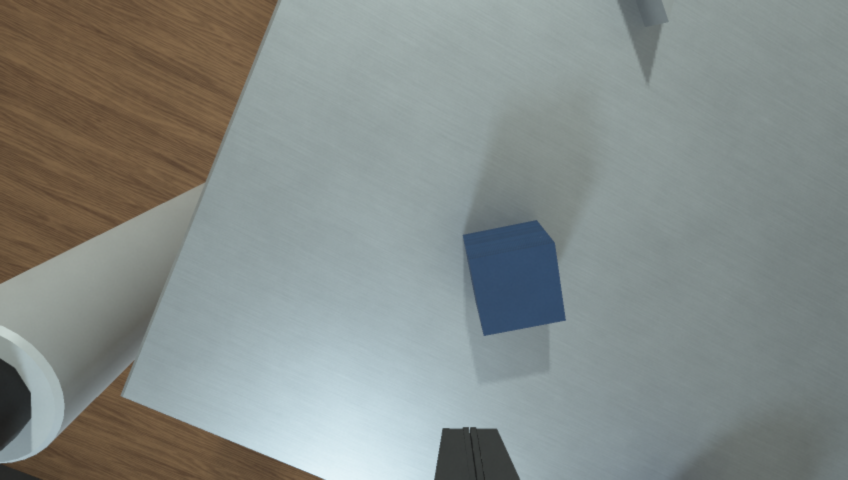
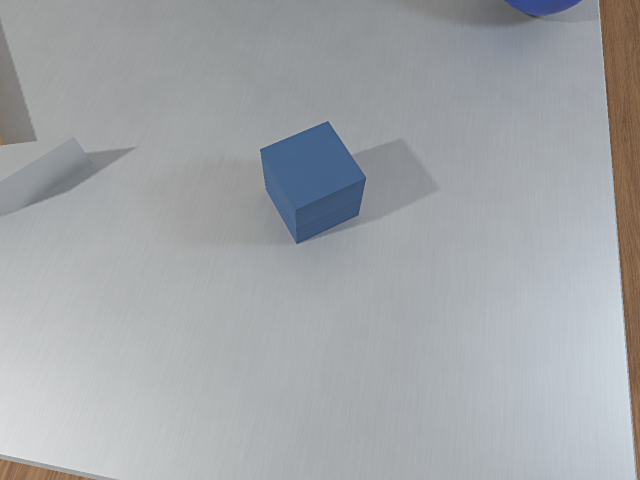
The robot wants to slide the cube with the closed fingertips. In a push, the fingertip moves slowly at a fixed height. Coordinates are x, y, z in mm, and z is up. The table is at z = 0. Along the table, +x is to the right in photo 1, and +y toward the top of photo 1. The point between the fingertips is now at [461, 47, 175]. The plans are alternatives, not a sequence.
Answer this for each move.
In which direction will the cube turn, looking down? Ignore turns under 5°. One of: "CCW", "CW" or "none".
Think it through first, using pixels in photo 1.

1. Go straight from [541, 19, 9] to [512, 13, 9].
Center of mass: [511, 275]
Path: [596, 274] to [537, 285]
Looking along the push, its line passes 13 mm left of the center of mass.
Pushing on the left turns it clockwise.
Answer: CW

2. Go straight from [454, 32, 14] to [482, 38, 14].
Center of mass: [511, 275]
Path: [426, 254] to [481, 243]
Looking along the push, its line passes 17 mm left of the center of mass.
Pushing on the left turns it clockwise.
Answer: CW

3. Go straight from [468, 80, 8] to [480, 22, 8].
Center of mass: [511, 275]
Path: [455, 156] to [477, 270]
Looking along the push, its line passes 16 mm right of the center of mass.
Pushing on the right turns it counterclockwise.
Answer: CCW

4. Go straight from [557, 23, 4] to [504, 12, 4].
Center of mass: [511, 275]
Path: [624, 265] to [521, 285]
Looking along the push, its line passes 13 mm left of the center of mass.
Pushing on the left turns it clockwise.
Answer: CW

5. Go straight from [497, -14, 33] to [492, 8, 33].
Center of mass: [511, 275]
Path: [513, 355] to [506, 314]
Looking along the push, its line passes 7 mm left of the center of mass.
Pushing on the left turns it clockwise.
Answer: CW

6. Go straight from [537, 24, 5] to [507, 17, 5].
Center of mass: [511, 275]
Path: [586, 264] to [526, 275]
Looking along the push, its line passes 8 mm left of the center of mass.
Pushing on the left turns it clockwise.
Answer: CW
